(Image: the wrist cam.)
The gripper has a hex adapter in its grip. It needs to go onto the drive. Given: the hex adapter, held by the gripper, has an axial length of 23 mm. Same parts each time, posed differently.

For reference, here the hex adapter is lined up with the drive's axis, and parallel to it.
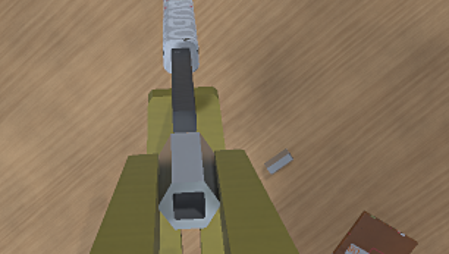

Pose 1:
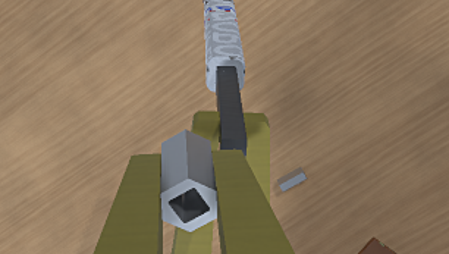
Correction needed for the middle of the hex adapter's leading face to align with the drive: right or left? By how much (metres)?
Right, 0.012 m
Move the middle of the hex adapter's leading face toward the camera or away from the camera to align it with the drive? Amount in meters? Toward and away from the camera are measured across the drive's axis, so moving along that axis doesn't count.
Away, 0.001 m
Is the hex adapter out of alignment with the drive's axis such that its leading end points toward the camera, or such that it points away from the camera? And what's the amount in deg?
Toward, 0.1°
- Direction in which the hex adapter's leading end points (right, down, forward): [-0.05, -0.50, 0.87]

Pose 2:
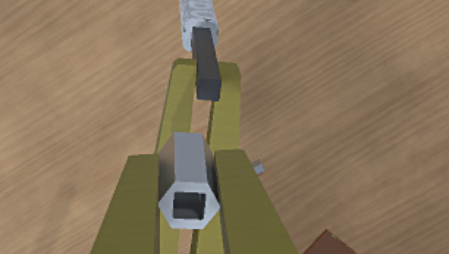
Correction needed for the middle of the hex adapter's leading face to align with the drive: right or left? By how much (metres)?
Right, 0.008 m
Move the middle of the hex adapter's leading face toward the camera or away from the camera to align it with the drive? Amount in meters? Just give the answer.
Toward, 0.004 m
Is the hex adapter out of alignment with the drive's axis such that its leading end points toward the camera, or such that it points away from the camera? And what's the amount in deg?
Toward, 1.1°
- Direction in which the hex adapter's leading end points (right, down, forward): [-0.05, -0.50, 0.87]
